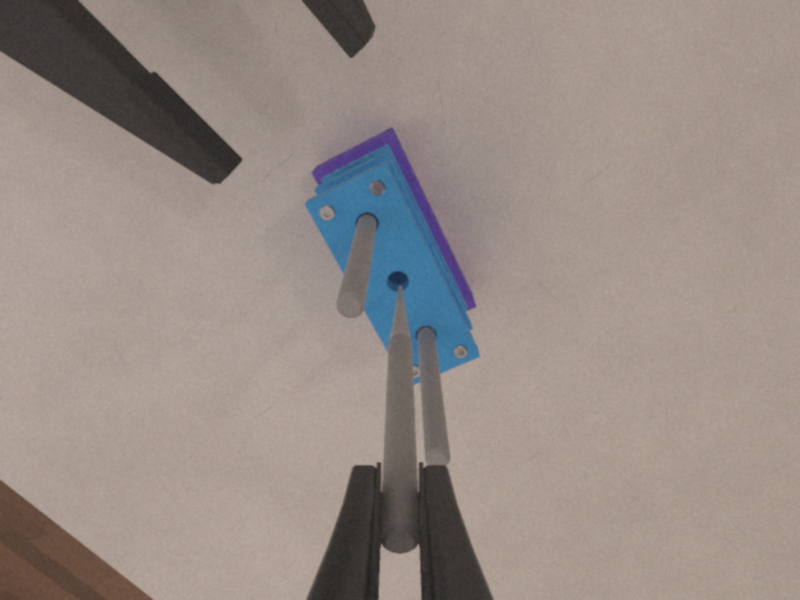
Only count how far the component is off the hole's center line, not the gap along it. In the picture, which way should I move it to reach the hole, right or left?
left
